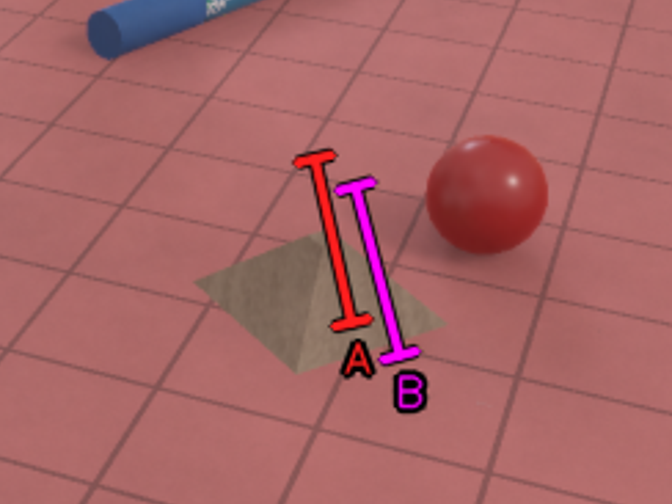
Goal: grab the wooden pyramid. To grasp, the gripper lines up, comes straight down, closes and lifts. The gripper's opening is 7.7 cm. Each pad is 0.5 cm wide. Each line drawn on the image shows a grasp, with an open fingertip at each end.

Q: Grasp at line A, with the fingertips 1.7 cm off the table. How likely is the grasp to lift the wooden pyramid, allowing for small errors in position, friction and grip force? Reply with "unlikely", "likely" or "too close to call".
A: unlikely
